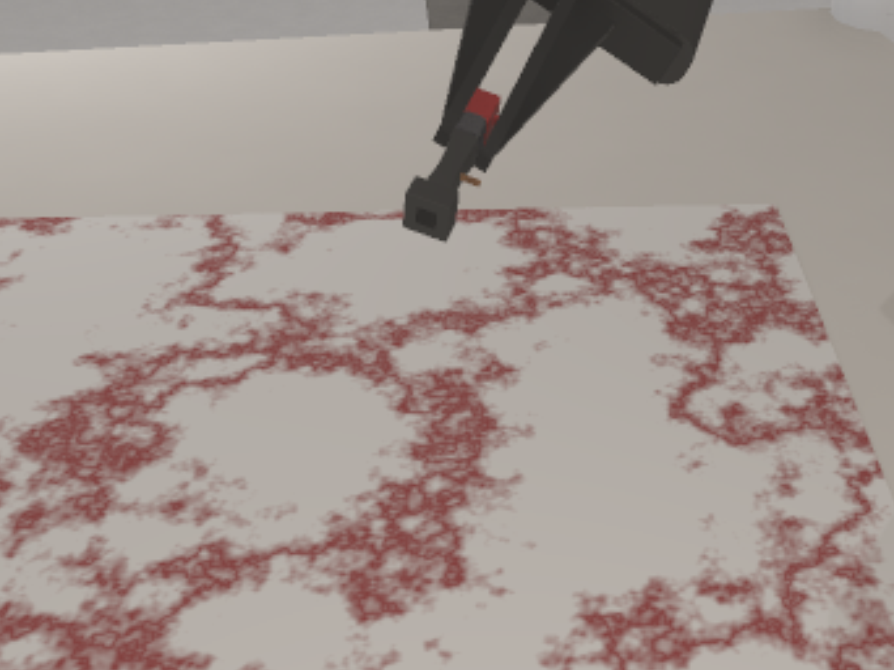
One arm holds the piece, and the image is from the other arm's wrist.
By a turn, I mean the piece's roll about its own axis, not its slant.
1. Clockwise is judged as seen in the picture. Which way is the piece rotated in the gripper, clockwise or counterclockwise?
counterclockwise
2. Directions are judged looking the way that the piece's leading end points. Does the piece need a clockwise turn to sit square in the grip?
no
